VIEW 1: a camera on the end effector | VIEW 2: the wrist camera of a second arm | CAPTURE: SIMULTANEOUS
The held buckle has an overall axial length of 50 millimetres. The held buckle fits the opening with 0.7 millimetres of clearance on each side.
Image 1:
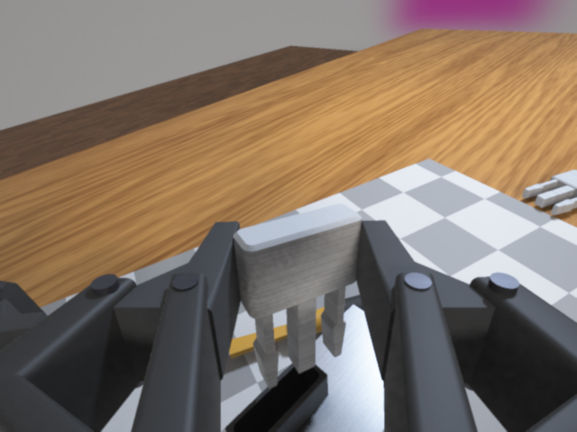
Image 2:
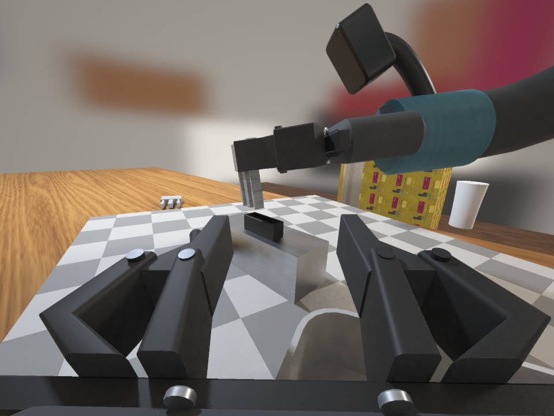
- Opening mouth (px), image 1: (278, 400)
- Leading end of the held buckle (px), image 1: (301, 362)
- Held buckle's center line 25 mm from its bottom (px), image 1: (300, 300)
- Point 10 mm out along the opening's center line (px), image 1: (274, 383)
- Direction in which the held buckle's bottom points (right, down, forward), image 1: [0.02, 0.89, 0.46]
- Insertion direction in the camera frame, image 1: [0.09, 0.81, 0.59]
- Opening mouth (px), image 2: (263, 217)
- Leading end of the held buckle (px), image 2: (253, 206)
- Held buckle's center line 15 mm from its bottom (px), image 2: (250, 187)
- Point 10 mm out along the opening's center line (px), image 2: (263, 205)
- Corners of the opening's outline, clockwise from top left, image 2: (246, 214), (254, 212), (281, 221), (273, 224)
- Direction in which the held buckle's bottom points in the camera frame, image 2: [0.12, 0.97, 0.22]
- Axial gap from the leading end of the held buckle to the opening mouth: 6.5 mm
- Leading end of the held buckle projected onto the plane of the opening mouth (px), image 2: (253, 214)
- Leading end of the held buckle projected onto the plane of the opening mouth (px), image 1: (302, 373)

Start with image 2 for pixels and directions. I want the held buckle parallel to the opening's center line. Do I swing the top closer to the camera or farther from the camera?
Closer

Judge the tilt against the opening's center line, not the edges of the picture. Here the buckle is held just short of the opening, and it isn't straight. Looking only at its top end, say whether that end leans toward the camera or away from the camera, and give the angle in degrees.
Away from the camera, 4.2°

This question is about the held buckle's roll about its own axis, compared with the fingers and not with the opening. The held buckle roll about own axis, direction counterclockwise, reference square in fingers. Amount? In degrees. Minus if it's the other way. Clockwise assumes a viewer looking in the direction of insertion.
28.9

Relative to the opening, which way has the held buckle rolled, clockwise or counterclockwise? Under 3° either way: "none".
Clockwise

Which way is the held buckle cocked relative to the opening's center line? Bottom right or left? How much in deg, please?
8.6° right

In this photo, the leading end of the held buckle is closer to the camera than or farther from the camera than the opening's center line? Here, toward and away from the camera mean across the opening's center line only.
Farther

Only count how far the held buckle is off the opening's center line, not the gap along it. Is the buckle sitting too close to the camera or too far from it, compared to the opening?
Too far
